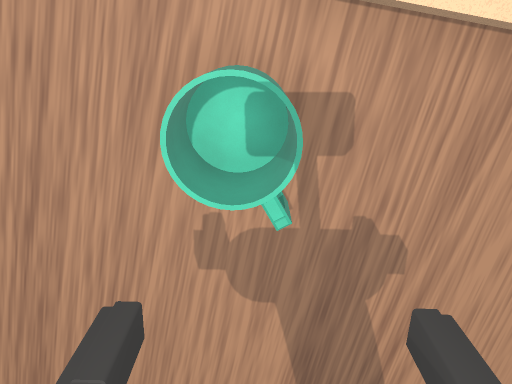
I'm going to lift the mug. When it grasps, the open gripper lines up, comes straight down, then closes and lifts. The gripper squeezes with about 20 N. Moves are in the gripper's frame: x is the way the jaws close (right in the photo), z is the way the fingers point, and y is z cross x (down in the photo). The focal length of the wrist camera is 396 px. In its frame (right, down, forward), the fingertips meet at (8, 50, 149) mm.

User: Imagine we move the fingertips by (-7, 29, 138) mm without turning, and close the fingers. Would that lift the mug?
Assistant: No

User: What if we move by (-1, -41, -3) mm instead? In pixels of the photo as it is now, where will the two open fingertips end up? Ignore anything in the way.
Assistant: (129, 222) and (426, 230)

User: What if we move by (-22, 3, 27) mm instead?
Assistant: (109, 285) and (335, 290)
